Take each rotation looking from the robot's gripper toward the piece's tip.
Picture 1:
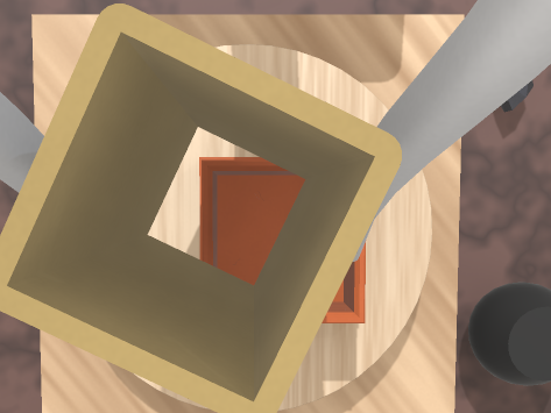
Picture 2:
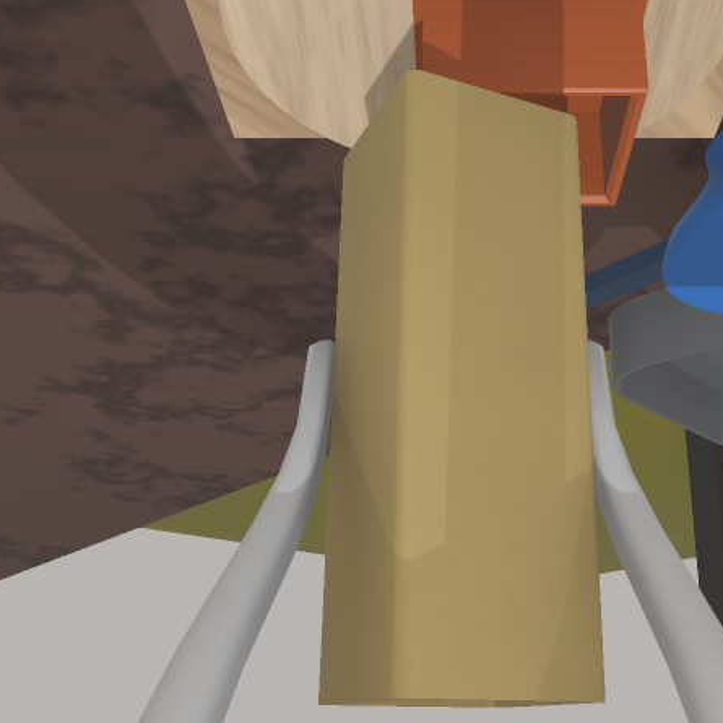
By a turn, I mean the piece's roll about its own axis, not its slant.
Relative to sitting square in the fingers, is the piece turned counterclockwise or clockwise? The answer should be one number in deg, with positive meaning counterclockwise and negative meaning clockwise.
-26

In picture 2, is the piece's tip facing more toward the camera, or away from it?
away
